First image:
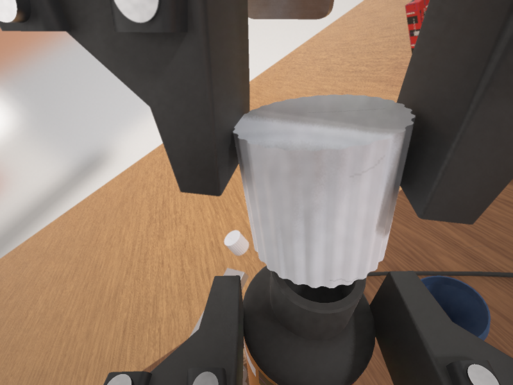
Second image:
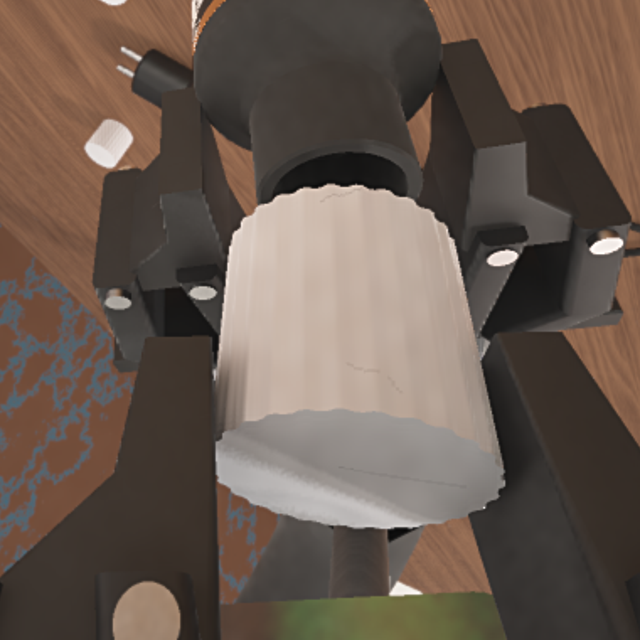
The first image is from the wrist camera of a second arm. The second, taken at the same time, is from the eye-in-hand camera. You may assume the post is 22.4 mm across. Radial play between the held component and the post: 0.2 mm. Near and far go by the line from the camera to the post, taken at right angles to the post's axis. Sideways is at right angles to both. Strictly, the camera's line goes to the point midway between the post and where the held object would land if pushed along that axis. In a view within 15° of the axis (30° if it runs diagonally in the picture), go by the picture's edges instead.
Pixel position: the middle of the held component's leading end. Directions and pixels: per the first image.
(315, 233)
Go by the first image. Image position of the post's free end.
(317, 265)
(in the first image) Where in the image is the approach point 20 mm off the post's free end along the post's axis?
(332, 204)
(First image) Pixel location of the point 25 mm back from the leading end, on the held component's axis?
(316, 119)
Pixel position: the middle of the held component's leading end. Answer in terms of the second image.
(338, 260)
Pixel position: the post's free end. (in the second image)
(339, 196)
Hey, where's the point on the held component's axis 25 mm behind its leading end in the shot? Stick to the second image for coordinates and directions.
(349, 470)
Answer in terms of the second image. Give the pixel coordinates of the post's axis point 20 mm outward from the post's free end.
(366, 334)
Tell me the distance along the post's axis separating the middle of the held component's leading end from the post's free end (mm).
10.6 mm
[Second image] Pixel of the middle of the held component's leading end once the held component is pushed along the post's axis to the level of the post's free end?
(326, 193)
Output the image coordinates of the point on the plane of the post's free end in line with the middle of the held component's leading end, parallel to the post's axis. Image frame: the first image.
(309, 261)
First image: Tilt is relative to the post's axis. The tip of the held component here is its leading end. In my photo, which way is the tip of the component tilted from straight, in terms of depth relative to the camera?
Toward the camera
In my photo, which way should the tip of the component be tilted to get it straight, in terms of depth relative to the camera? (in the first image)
Away from the camera
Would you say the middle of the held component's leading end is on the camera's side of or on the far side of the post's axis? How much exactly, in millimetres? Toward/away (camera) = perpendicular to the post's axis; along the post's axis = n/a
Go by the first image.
far side, 0.4 mm
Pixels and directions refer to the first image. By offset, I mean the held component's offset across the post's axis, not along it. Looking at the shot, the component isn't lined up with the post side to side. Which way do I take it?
Right
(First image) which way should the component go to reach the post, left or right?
right
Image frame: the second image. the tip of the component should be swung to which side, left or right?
left
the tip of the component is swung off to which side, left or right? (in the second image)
right
